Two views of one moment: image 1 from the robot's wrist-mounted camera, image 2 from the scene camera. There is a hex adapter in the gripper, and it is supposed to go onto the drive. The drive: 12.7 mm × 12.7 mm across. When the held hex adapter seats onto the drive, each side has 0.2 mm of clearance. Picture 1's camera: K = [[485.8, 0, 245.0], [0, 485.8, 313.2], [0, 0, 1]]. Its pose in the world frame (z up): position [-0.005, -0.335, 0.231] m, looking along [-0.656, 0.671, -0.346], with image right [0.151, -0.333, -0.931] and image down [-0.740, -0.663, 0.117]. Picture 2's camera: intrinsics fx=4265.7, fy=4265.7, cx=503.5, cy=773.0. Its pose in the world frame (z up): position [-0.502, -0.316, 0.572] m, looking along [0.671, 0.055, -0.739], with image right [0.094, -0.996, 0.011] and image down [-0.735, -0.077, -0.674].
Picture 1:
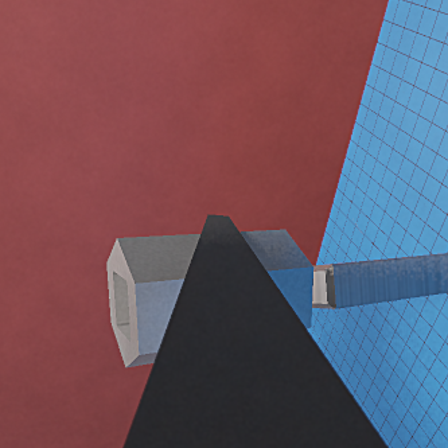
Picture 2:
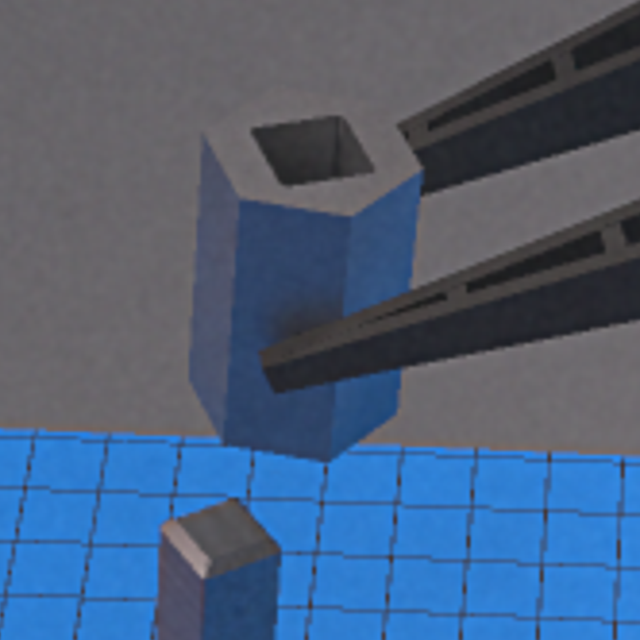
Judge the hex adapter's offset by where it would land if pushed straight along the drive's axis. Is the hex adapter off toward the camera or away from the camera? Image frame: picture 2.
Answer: away from the camera
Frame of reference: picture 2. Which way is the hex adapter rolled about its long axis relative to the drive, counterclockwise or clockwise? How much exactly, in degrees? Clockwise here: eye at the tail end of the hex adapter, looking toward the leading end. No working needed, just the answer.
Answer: clockwise, 12 degrees
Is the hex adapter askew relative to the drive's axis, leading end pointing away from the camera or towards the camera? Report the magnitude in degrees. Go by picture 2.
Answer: towards, 1 degree
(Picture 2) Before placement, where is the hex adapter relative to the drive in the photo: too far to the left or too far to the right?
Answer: It's too far to the right.
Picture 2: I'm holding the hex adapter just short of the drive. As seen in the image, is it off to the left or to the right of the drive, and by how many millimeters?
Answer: To the right, 8.7 mm
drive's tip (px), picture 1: (316, 287)
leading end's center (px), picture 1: (284, 286)
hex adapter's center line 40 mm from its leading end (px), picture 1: (127, 304)
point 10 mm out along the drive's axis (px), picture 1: (287, 291)
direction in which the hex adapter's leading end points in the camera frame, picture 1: [0.89, -0.12, 0.44]
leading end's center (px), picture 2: (292, 398)
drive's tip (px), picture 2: (221, 528)
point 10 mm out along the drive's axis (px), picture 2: (224, 473)
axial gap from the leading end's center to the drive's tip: 17.5 mm
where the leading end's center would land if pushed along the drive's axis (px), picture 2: (286, 494)
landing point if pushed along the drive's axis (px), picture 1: (340, 280)
